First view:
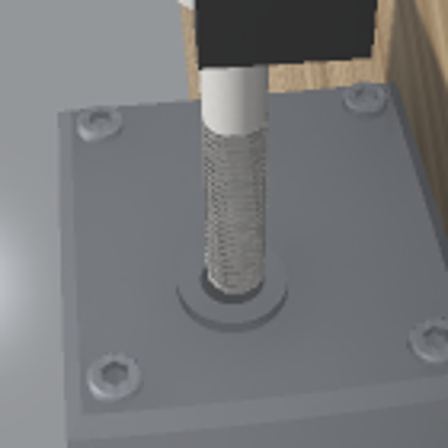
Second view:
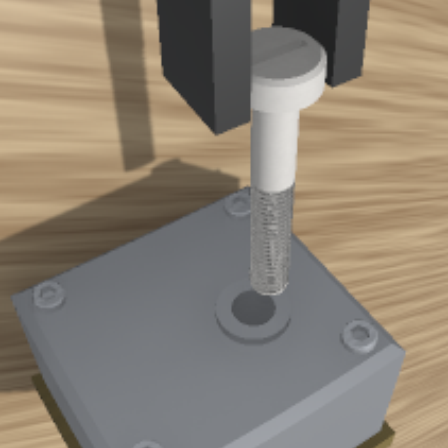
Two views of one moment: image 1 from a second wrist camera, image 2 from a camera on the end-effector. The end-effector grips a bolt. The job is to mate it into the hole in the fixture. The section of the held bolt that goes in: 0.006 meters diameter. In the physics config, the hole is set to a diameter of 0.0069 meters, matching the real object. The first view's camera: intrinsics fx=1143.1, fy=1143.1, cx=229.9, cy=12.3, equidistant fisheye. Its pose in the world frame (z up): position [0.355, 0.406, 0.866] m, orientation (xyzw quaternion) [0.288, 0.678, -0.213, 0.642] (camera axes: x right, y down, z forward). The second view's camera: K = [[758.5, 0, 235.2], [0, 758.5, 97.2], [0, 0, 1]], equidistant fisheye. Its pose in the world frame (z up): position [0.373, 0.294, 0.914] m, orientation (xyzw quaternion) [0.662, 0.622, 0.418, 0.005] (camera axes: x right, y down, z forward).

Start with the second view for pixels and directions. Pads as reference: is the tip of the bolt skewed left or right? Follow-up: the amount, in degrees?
0 degrees

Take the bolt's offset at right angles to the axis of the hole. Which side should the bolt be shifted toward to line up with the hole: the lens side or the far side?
the lens side

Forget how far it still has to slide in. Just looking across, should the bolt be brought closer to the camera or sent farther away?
closer
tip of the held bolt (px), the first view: (236, 271)
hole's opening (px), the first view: (232, 278)
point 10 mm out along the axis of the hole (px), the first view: (231, 218)
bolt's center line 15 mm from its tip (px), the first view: (235, 173)
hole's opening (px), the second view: (253, 307)
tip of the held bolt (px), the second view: (269, 281)
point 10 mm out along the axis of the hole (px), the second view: (254, 268)
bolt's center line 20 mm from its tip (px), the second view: (272, 191)
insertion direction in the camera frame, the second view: [0.01, 0.77, 0.63]
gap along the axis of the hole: 5 mm
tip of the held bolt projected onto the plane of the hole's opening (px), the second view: (268, 299)
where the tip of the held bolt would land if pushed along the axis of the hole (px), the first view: (236, 299)
